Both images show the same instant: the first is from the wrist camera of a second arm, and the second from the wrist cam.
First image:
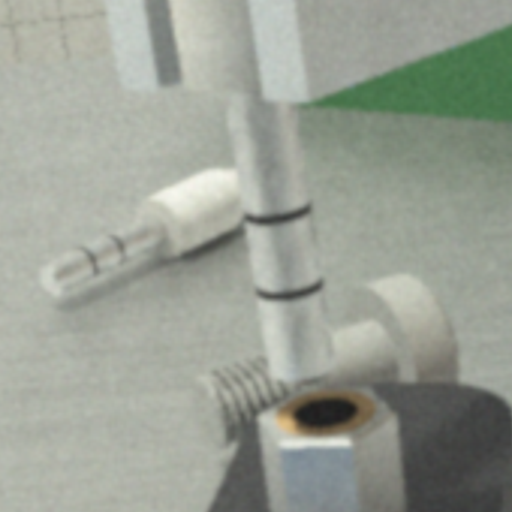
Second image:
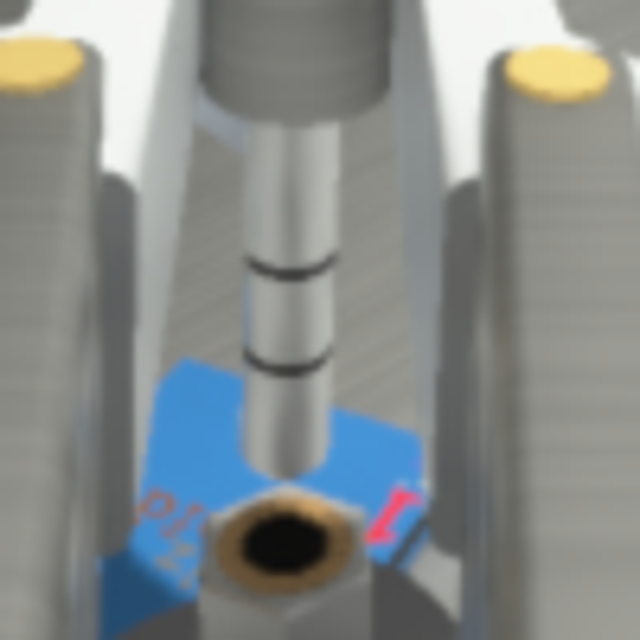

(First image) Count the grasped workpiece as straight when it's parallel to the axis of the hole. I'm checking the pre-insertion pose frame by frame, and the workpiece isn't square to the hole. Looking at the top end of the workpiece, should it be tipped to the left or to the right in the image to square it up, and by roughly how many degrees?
To the right, about 2°

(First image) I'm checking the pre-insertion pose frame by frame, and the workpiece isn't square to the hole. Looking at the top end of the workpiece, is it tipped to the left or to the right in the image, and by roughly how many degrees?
To the left, about 2°

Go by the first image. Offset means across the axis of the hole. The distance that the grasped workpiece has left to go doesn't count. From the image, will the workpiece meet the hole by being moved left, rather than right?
No

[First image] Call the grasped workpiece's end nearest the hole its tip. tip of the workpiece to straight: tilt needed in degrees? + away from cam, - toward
+3°

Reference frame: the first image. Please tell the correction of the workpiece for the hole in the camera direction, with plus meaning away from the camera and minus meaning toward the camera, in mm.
+2 mm

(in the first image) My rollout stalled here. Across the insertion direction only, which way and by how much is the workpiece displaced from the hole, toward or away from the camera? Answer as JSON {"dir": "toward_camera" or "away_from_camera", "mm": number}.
{"dir": "toward_camera", "mm": 2}
